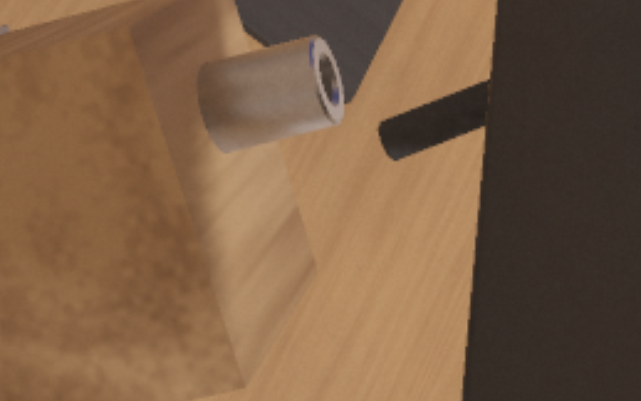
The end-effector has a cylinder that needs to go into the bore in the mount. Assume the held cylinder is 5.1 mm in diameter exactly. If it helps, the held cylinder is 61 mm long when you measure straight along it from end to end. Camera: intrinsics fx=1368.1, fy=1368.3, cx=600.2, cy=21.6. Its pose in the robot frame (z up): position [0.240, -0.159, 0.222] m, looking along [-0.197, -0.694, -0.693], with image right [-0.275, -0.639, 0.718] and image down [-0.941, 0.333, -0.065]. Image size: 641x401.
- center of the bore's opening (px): (329, 79)
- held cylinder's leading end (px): (385, 142)
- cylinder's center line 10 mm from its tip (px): (461, 112)
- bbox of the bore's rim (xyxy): [320, 56, 337, 102]
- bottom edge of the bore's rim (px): (334, 102)
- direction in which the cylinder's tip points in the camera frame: [-0.93, 0.36, 0.03]
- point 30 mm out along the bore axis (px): (581, 16)
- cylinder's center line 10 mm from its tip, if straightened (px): (464, 122)
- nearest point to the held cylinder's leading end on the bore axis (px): (350, 74)
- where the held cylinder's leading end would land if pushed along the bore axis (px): (365, 147)

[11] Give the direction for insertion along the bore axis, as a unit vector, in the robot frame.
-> [0.02, 0.65, -0.76]

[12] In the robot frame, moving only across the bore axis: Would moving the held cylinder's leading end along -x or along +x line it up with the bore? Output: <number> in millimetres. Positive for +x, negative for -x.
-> 10.4

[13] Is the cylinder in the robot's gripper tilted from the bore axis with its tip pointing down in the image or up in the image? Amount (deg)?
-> 7 degrees down

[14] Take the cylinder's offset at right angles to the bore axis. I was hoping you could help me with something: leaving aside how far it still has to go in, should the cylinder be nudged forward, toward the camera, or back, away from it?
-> forward

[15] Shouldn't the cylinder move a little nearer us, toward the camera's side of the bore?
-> Yes
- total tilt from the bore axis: 8 degrees
